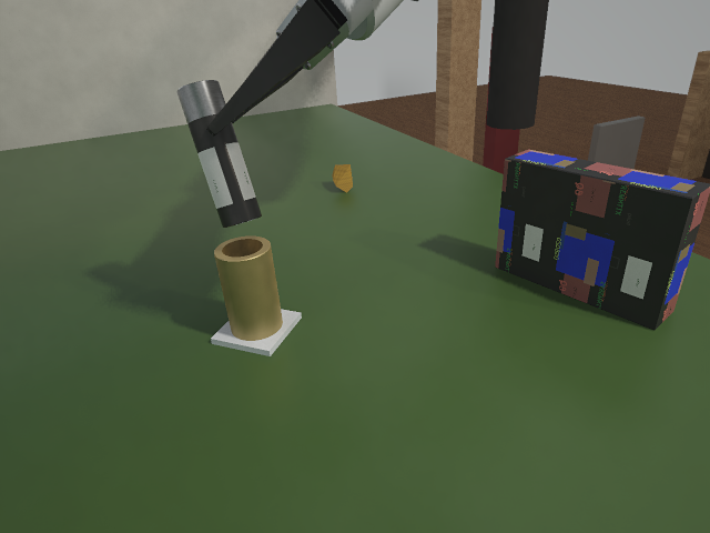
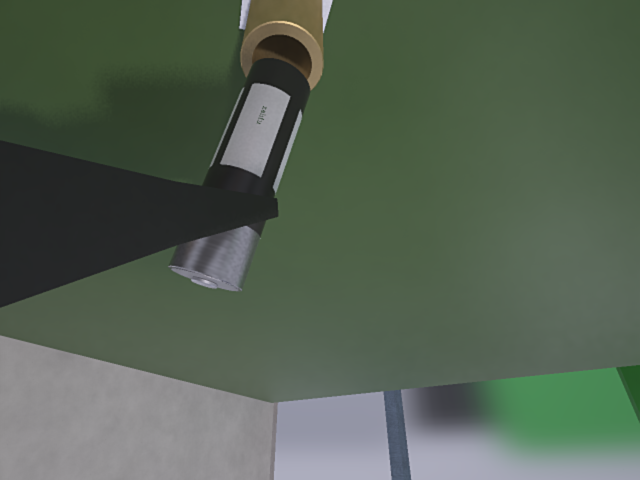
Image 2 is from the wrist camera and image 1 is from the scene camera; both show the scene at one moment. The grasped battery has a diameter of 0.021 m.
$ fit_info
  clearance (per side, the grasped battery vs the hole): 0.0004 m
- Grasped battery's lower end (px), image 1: [242, 222]
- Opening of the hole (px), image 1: [242, 247]
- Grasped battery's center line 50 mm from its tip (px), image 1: [211, 126]
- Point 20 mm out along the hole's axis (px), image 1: [235, 213]
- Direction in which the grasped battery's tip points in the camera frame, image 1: [0.28, 0.94, 0.18]
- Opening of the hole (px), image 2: [282, 64]
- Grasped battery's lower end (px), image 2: [280, 82]
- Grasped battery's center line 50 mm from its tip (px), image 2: [229, 216]
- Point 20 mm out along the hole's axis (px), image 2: [279, 99]
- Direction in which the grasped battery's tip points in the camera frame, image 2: [0.27, -0.92, 0.29]
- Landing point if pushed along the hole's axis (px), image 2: [282, 56]
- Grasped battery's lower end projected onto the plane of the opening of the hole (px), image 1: [247, 248]
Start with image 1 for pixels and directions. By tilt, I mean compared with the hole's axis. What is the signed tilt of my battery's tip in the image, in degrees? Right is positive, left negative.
8°
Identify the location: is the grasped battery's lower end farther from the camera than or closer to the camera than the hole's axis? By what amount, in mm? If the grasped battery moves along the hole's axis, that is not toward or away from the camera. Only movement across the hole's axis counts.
Closer, 1.5 mm
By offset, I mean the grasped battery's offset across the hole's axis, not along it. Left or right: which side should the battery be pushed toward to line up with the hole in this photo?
left
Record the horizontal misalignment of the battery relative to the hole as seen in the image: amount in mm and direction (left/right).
2.6 mm right
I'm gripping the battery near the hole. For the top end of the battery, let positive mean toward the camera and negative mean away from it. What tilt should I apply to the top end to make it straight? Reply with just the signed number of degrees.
20
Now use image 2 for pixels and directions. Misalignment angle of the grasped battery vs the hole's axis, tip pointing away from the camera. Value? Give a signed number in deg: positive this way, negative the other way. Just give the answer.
-17
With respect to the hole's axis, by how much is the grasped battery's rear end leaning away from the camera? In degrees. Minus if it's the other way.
17
